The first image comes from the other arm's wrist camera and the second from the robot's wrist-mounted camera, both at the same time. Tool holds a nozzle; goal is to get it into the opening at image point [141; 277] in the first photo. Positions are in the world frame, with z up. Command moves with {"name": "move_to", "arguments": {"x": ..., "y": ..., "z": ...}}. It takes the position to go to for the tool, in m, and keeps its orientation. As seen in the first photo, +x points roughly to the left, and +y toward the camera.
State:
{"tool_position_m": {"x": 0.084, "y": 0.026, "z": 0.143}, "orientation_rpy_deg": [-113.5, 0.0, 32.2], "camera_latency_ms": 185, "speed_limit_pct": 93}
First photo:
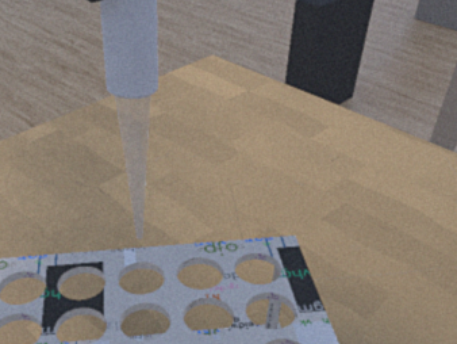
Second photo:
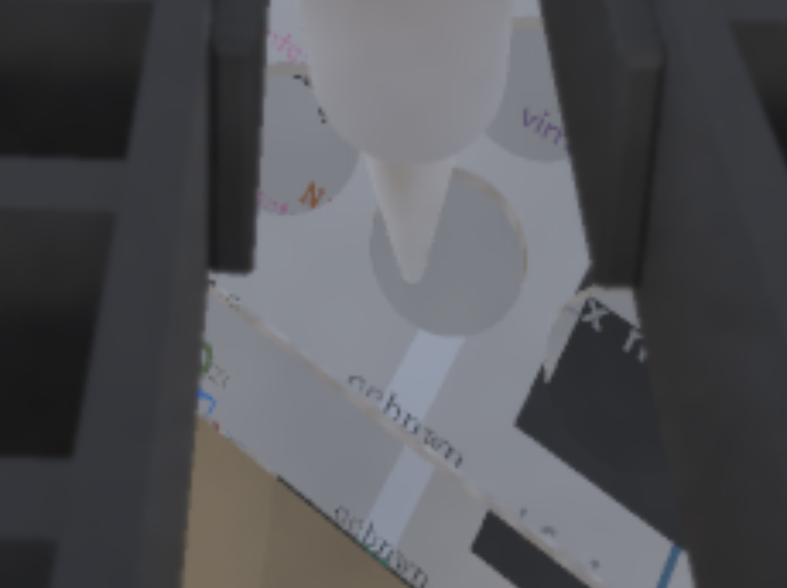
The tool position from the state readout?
{"x": 0.084, "y": 0.026, "z": 0.143}
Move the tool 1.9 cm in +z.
{"name": "move_to", "arguments": {"x": 0.084, "y": 0.026, "z": 0.162}}
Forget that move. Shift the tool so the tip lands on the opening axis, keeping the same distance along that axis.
{"name": "move_to", "arguments": {"x": 0.085, "y": 0.034, "z": 0.143}}
